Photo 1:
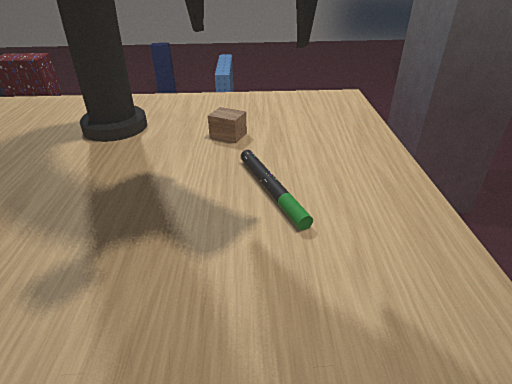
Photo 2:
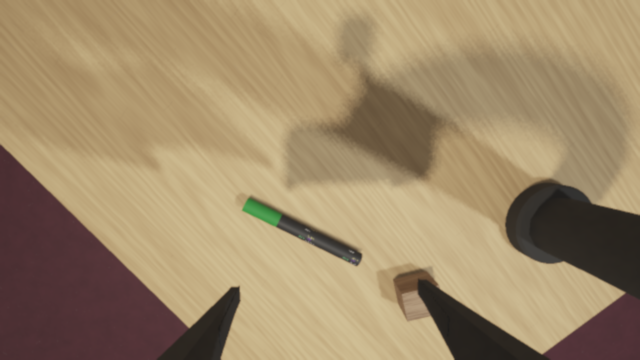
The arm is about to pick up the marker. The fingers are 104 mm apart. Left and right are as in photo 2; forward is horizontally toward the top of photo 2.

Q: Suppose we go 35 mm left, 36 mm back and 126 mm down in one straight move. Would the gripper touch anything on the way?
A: No.
